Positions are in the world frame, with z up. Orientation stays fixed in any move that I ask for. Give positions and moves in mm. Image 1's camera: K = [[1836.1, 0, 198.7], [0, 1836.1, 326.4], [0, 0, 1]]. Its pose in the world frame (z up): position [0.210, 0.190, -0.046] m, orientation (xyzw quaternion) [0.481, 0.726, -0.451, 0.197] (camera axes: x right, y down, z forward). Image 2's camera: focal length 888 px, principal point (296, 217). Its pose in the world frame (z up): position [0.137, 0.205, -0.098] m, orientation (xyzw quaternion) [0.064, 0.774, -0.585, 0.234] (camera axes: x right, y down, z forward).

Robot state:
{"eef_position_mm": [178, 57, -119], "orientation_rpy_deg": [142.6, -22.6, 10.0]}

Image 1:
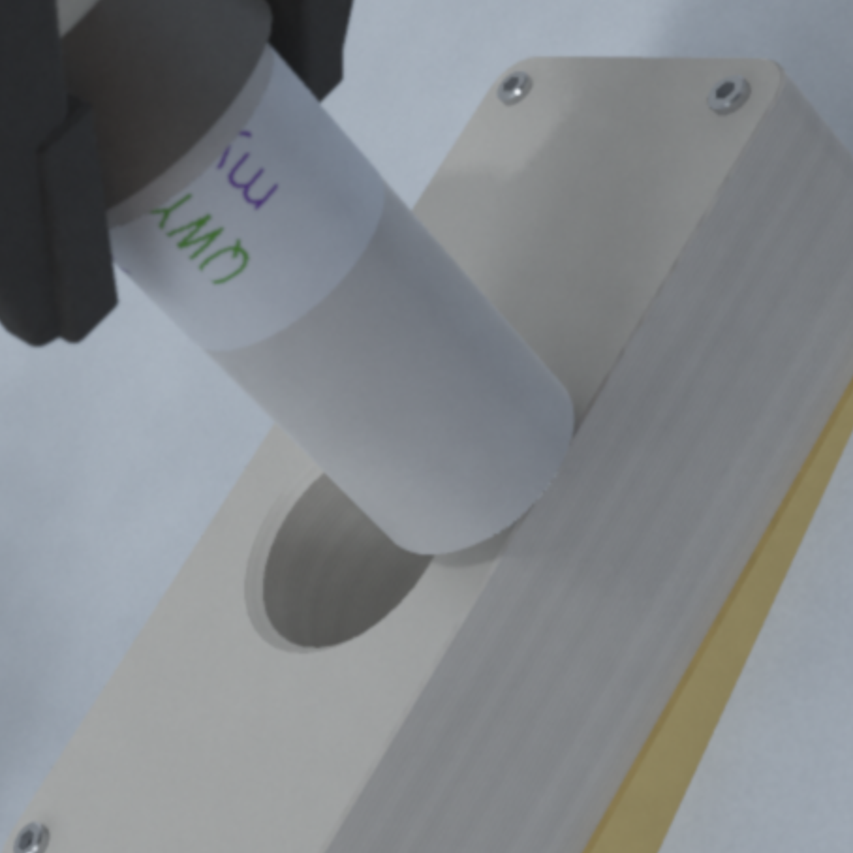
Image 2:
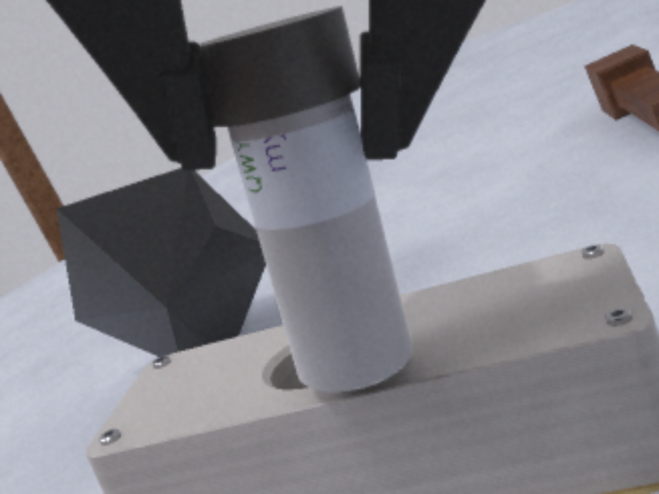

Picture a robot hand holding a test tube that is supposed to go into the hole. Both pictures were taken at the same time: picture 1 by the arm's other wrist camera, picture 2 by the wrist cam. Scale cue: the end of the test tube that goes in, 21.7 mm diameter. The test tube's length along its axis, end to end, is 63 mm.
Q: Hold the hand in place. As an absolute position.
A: [178, 57, -119]

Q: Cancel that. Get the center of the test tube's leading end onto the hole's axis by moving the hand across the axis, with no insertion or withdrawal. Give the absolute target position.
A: [188, 41, -118]
